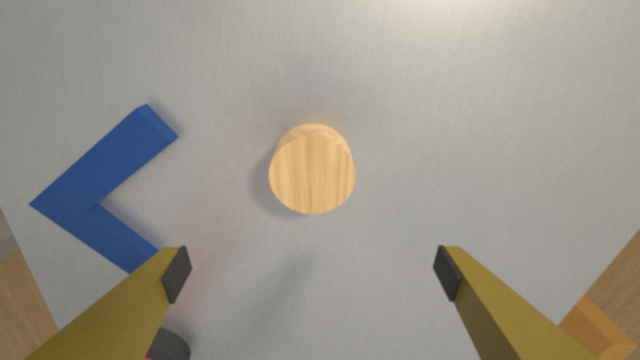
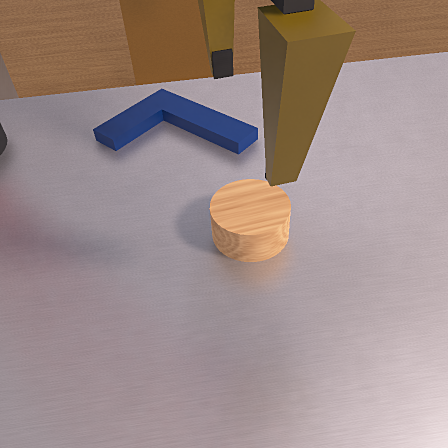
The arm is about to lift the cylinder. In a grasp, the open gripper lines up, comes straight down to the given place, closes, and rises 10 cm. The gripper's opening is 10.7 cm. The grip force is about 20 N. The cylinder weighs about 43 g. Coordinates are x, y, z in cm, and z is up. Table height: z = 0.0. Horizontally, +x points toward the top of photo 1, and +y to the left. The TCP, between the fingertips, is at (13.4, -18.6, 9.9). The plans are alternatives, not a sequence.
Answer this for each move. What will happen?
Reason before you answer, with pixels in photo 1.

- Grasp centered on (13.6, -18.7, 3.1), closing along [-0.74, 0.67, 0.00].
Open fingertips: (265, 228) and (376, 119)
Their height above the table: 3.1 cm
Way in: clear.
Between the pads: nothing. They close 0.3 cm short of it.
Answer: The fingers miss it, and close on air.

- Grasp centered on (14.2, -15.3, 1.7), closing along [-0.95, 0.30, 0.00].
Open fingertips: (249, 223) and (284, 84)
Their height above the table: 1.7 cm
Way in: clear.
The fingers overlap it by 1.1 cm from their tips.
They meet a corner or a slope.
That's too steep for friction to hold.
Answer: It slips out as the fingers close.

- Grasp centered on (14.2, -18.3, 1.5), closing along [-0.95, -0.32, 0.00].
Open fingertips: (278, 85) and (332, 220)
Their height above the table: 1.5 cm
Way in: clear.
The fingers overlap it by 1.4 cm from their tips.
Width at the pads: 5.7 cm
Once gripped, the pads press on it head-on.
Weight: about 43 g
Center of mass: (312, 168), 0.1 cm horizontally from the middle of where it's gripped
The pads can hold that.
Answer: It's held firmly, and lifts cleanly.

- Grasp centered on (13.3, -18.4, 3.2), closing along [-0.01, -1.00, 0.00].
Open fingertips: (228, 184) and (392, 184)
Their height above the table: 3.2 cm
Way in: clear.
Between the pads: nothing. They close 0.4 cm short of it.
Answer: The fingers miss it, and close on air.

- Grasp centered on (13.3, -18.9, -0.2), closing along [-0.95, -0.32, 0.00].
Open fingertips: (291, 94) and (338, 216)
Their height above the table: -0.2 cm
Way in: a finger hits the table at (346, 217).
Answer: A finger hits the table on the way in.
